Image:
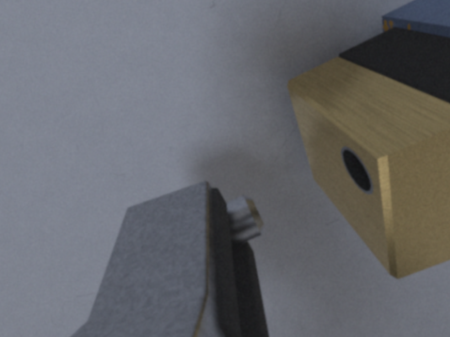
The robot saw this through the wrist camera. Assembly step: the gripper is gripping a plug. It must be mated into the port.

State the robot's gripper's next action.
It's lined up and straight, so push it straight in.
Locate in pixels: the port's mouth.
(356, 170)
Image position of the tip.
(258, 212)
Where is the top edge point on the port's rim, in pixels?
(344, 150)
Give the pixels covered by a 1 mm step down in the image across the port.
3.9
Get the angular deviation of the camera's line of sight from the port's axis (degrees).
71.7
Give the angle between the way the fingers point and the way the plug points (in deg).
81.6
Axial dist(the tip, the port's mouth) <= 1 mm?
No
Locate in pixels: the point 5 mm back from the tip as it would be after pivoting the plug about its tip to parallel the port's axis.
(241, 219)
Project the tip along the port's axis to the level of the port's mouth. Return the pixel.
(356, 170)
